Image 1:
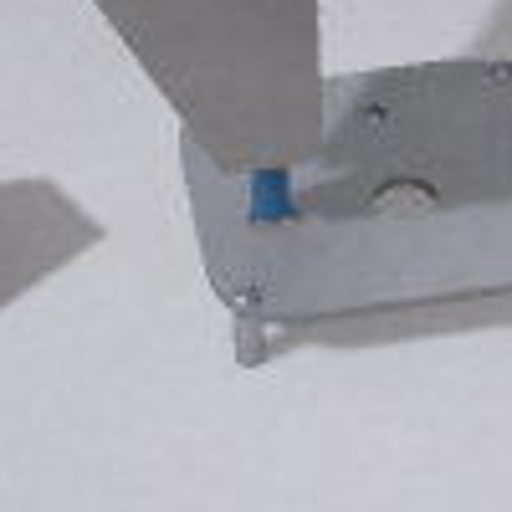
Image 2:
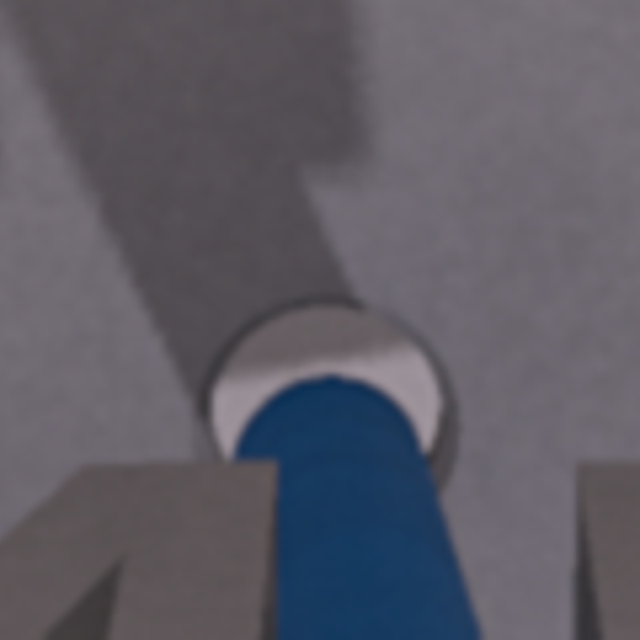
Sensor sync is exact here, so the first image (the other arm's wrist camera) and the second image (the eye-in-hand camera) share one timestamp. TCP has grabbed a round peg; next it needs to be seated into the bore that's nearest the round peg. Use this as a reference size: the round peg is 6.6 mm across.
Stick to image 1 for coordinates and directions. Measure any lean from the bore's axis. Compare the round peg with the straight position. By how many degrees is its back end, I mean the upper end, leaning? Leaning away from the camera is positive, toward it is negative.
-4°
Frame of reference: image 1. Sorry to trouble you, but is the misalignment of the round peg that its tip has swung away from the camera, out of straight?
Yes
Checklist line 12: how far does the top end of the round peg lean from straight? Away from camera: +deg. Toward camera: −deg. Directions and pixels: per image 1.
-4°
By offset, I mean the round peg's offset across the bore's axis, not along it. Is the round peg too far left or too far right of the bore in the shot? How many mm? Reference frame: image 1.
Left, 0.7 mm
